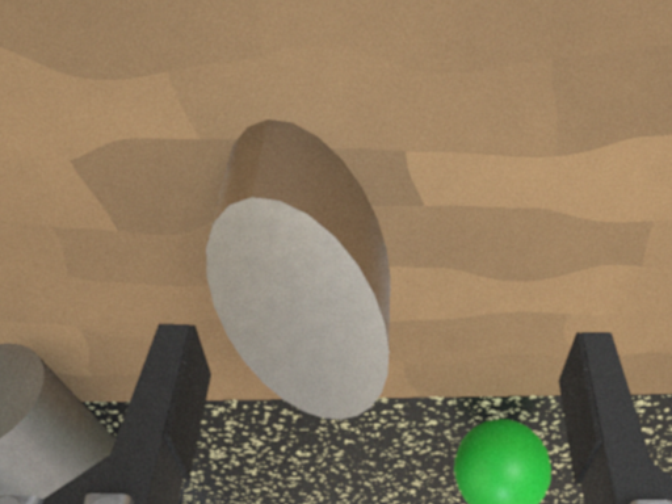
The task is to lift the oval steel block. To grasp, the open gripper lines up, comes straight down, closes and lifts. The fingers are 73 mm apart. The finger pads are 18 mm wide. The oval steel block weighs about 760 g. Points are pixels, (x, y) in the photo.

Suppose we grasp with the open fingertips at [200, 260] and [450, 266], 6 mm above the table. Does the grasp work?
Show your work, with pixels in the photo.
Way in: clear.
The fingers overlap it by 22 mm from their tips.
Width at the pads: 44 mm
Once gripped, the pads press on it head-on.
Weight: about 760 g
Center of mass: [309, 290], 3 mm horizontally from the middle of where it's gripped
The pads can hold that.
Answer: Yes
